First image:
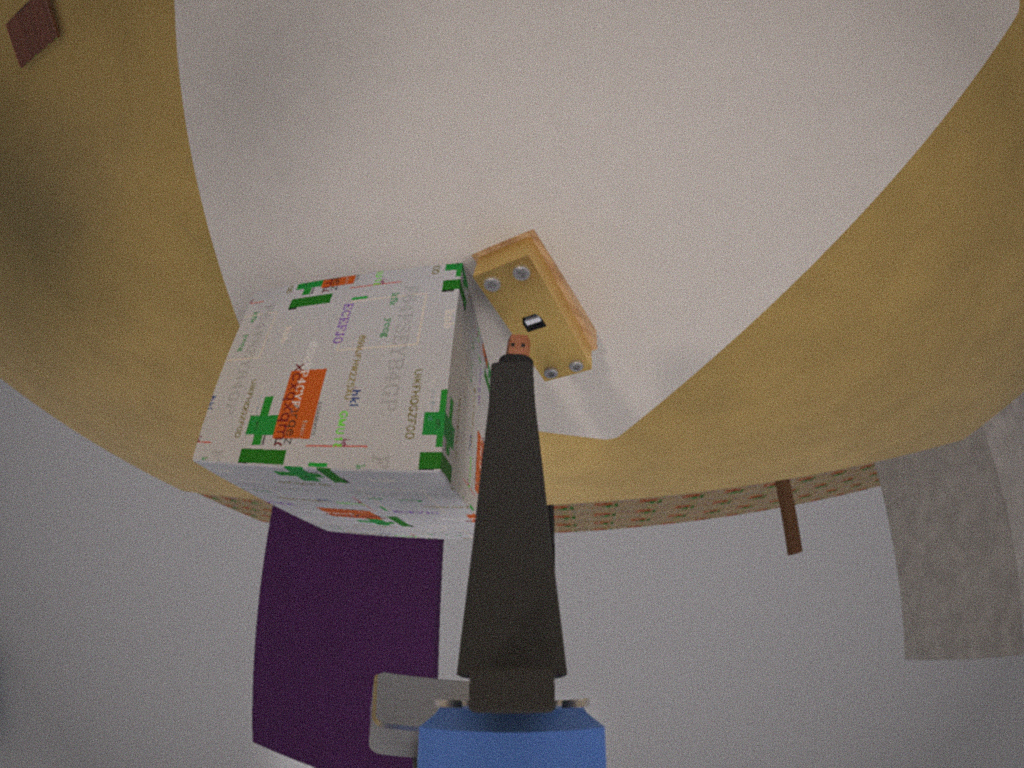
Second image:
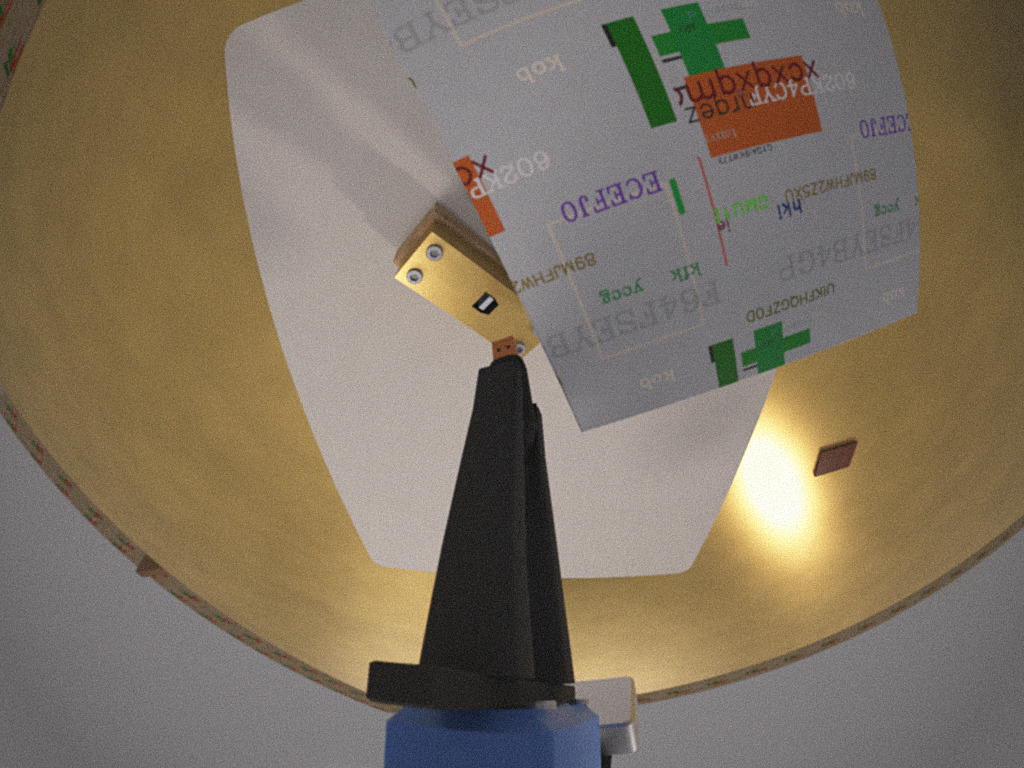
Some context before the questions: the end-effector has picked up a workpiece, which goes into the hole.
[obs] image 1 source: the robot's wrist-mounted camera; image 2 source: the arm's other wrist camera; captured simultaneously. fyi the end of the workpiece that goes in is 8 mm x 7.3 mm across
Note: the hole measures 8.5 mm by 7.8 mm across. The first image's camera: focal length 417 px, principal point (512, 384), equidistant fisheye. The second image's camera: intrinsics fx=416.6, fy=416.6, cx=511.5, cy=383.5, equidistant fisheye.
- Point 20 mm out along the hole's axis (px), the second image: (487, 333)
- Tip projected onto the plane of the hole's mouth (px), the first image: (523, 307)
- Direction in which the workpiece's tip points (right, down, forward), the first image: [0.10, -0.73, 0.67]
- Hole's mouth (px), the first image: (533, 322)
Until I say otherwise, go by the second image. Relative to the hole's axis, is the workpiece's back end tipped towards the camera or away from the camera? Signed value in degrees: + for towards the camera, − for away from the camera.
-2
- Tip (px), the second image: (505, 345)
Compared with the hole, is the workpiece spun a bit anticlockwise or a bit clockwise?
clockwise
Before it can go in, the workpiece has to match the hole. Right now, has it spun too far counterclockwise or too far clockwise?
clockwise
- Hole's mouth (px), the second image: (486, 304)
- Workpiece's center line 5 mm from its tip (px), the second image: (506, 354)
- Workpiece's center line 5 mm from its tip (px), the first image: (518, 351)
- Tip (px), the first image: (519, 341)
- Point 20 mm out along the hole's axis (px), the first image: (529, 358)
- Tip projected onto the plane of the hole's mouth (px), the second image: (502, 316)
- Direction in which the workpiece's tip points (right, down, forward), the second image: [-0.09, -0.69, 0.72]
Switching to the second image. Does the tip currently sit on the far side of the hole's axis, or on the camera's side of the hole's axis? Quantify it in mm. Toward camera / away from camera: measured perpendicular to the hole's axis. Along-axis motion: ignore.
Far side, 6.2 mm
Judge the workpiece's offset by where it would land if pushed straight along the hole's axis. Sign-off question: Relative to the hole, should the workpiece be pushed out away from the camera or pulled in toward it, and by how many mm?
In toward the camera, 6.2 mm
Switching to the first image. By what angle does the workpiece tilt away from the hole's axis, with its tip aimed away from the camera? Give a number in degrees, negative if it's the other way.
2
